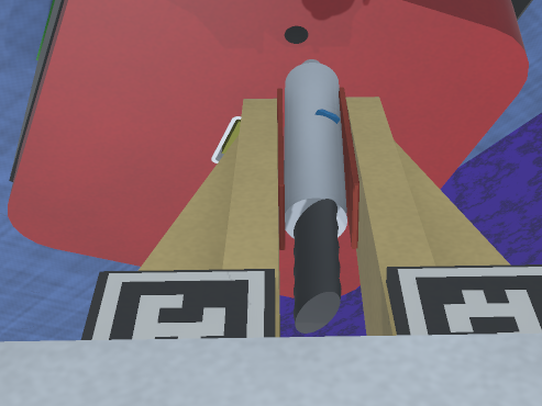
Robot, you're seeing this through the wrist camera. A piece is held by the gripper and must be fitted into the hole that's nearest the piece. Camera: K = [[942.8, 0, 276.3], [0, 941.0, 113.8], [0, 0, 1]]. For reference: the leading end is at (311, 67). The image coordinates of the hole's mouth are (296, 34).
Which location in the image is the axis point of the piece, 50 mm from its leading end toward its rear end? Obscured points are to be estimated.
(317, 311)
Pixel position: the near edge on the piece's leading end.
(311, 58)
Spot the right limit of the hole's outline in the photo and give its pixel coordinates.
(308, 34)
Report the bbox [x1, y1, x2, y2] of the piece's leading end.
[300, 58, 322, 76]
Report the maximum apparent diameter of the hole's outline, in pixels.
24 px
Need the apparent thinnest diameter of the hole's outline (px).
18 px
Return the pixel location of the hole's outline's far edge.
(296, 43)
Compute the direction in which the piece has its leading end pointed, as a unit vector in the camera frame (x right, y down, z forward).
[0.02, -0.61, 0.79]
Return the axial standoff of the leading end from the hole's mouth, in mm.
8 mm
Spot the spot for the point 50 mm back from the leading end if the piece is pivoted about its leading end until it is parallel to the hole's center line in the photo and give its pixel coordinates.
(325, 348)
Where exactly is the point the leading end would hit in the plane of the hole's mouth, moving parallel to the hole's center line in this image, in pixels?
(309, 33)
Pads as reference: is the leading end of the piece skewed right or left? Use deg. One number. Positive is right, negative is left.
1
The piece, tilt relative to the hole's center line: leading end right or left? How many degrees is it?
right, 1 degree
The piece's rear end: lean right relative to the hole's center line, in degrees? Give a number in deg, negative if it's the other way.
-1
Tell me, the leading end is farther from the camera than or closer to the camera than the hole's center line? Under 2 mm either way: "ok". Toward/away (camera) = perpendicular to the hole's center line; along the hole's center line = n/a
ok
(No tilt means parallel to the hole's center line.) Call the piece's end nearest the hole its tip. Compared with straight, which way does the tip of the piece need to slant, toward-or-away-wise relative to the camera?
Toward the camera
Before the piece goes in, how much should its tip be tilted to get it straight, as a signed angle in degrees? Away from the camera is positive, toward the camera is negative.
-9°
